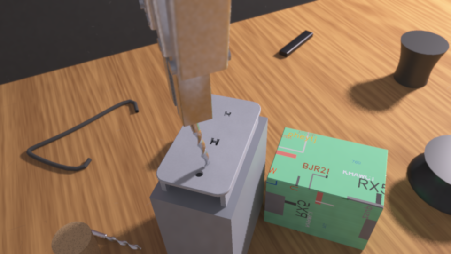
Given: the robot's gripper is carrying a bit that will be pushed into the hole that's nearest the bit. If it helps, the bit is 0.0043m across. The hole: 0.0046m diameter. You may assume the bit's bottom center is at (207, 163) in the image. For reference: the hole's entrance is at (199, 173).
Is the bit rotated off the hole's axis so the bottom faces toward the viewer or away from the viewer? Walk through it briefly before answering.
Bottom at (207, 163)
30 mm back along its center line: (197, 133)
If it were straight, that would be at (202, 125)
The difference has a component of 6.2 px toward the viewer
At about 1.42 px/mm, that's 6.2 / 1.42 = 4.4 mm
Its upper end leans asin(4.4 / 30) = 8° that way, so its bottom points away from the viewer
Final answer: away
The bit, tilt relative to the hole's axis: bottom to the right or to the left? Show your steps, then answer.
Bottom at (207, 163)
30 mm back along its center line: (197, 133)
If it were straight, that would be at (202, 125)
The difference has a component of 6.7 px to the left
At about 2.02 px/mm, that's 6.7 / 2.02 = 3.3 mm
Its upper end leans asin(3.3 / 30) = 6° that way, so its bottom points to the right
Final answer: right
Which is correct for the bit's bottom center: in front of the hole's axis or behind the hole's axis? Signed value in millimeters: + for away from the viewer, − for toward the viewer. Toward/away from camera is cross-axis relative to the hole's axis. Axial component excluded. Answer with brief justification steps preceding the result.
Bottom at (207, 163), hole at (199, 173)
Gap along the axis ≈ 1.4 mm
Pushed straight in, it lands at (207, 165)
Its miss has a component of 6.9 px away from the viewer
Scale that way ≈ 1.41 px/mm
Offset = 6.9 / 1.41 = 4.9 mm
Final answer: 4.9
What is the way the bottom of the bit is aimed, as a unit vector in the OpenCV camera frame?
[0.12, 0.58, 0.81]
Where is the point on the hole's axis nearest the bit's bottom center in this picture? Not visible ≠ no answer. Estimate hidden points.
(198, 172)
